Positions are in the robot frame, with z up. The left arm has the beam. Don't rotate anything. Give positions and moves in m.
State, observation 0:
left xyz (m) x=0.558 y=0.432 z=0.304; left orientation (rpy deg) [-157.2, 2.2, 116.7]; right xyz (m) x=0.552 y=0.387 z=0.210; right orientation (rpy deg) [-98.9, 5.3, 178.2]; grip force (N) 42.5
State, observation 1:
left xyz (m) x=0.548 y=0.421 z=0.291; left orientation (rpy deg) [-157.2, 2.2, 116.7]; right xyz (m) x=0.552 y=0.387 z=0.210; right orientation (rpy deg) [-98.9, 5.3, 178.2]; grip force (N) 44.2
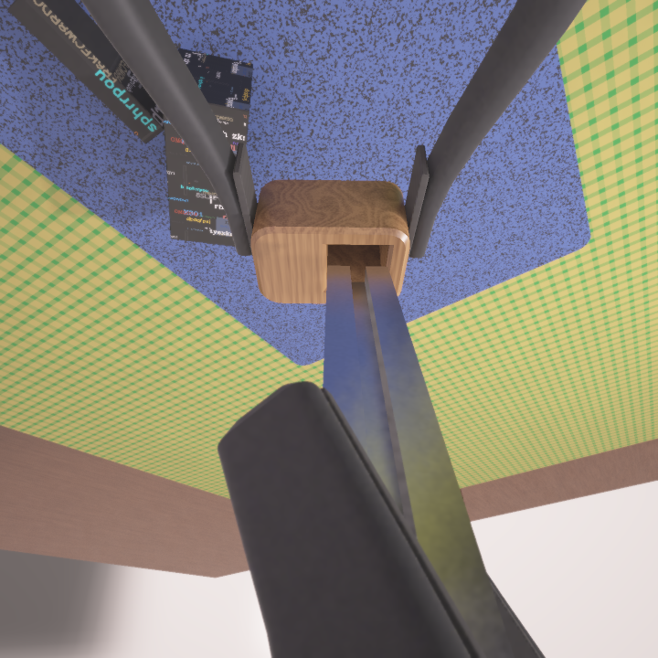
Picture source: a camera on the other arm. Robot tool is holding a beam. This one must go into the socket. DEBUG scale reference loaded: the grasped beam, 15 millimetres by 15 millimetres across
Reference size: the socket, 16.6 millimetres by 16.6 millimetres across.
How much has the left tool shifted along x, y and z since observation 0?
x=-0.010 y=-0.011 z=-0.013

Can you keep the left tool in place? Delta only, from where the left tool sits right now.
x=0.000 y=0.000 z=0.000
